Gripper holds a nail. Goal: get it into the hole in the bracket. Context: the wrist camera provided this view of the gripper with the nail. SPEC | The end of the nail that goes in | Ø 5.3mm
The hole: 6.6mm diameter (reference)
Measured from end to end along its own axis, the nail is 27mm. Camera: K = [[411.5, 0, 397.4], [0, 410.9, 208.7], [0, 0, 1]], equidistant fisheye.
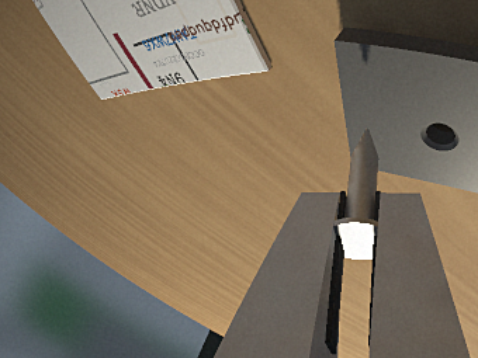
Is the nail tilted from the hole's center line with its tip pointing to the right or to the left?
Left
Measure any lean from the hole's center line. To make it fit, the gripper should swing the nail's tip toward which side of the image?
Right
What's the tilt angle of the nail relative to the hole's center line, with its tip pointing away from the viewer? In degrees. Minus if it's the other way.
5.6
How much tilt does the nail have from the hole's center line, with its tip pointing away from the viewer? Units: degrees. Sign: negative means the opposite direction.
5.6
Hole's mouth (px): (439, 137)
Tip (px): (367, 129)
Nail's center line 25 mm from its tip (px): (358, 232)
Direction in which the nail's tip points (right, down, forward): [0.01, -0.81, 0.58]
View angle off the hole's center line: 46.0°
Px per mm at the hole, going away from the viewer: 3.2
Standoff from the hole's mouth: 6 mm
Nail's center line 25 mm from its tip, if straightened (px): (320, 229)
